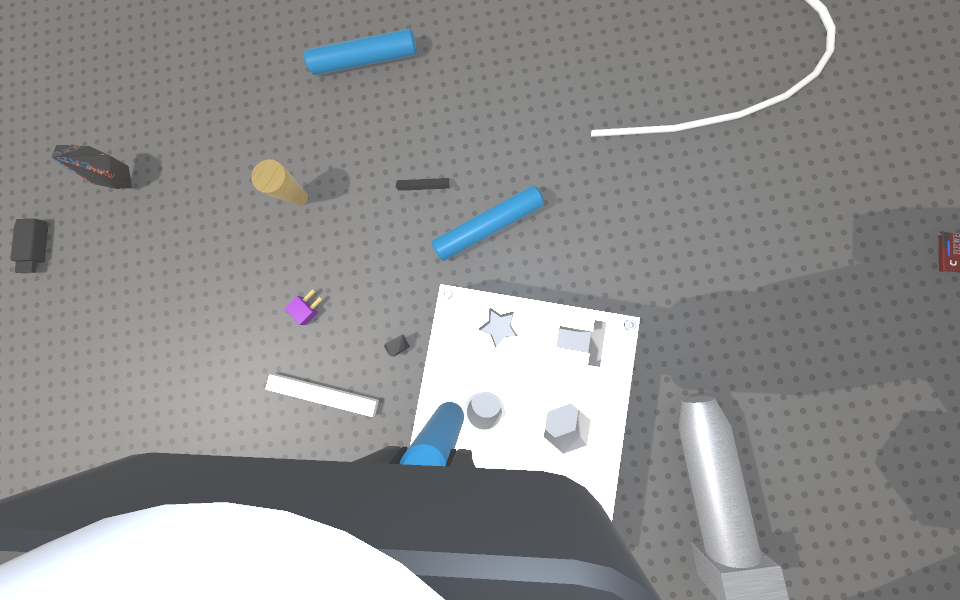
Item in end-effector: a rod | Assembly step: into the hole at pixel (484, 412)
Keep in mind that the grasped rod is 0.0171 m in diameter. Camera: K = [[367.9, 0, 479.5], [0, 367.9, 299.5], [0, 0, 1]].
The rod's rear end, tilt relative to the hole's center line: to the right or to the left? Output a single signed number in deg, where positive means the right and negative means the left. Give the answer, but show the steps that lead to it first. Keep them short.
Leading end at (449, 416)
50 mm back along its center line: (436, 441)
If it were straight, that would be at (433, 440)
The difference has a component of 2.9 px to the right
At about 2.22 px/mm, that's 2.9 / 2.22 = 1.3 mm
Its rear end leans asin(1.3 / 50) = 1° that way, so its leading end points to the left
So: 1
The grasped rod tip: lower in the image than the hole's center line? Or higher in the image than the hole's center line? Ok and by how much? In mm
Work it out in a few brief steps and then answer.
Leading end at (449, 416), hole at (484, 412)
Gap along the axis ≈ 9.7 mm
Pushed straight in, it lands at (451, 412)
Its miss has a component of 0.7 px toward the bottom of the picture
Scale that way ≈ 1.69 px/mm
Offset = 0.7 / 1.69 = 0.4 mm
So: lower, 0.4 mm
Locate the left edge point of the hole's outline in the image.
(466, 412)
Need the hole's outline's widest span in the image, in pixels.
36 px
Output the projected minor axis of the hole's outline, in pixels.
35 px
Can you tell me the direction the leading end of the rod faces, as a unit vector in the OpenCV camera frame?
[0.03, 0.09, 1.00]
